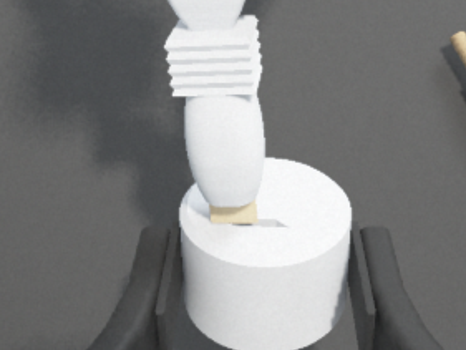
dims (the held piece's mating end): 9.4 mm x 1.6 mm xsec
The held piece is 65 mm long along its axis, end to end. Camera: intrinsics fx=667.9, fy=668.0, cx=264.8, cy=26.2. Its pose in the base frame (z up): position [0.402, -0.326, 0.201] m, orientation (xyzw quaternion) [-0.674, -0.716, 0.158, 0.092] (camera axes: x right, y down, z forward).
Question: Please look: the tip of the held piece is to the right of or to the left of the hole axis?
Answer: left

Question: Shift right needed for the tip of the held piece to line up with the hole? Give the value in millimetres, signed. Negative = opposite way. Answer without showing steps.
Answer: 5

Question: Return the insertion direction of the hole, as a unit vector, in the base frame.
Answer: [0.75, 0.00, -0.67]

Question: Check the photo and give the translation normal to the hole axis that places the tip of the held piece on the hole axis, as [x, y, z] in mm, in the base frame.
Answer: [-0.8, 4.7, -0.9]

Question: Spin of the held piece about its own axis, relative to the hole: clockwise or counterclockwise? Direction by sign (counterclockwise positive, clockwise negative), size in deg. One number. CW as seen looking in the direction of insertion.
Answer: -3

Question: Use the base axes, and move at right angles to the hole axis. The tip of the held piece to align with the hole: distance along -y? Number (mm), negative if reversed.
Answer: -5

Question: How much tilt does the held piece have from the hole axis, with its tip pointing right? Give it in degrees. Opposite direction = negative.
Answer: 5

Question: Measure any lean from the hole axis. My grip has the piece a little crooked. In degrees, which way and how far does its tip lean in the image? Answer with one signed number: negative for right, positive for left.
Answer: -5°
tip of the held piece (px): (235, 220)
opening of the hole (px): (260, 221)
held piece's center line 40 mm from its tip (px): (212, 32)
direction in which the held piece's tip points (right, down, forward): [0.08, 0.93, 0.36]
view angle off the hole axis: 52 degrees
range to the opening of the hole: 13.8 cm

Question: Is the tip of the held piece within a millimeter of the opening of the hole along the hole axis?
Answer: yes
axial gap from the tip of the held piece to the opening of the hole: 1 mm
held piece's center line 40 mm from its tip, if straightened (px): (231, 31)
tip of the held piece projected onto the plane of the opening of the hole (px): (235, 224)
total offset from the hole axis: 5 mm
